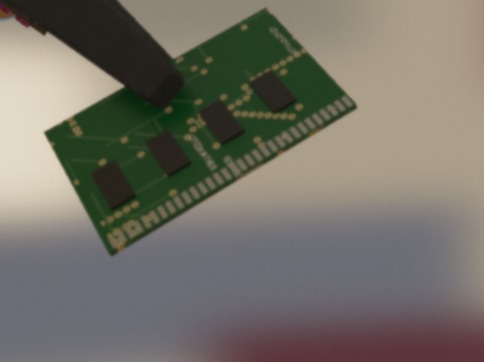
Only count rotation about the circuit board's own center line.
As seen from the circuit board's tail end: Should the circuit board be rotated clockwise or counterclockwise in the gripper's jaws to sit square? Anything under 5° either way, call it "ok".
Clockwise
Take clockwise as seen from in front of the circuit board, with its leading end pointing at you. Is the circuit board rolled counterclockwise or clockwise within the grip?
Clockwise
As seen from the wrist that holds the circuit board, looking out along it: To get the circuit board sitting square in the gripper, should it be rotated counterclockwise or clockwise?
Clockwise
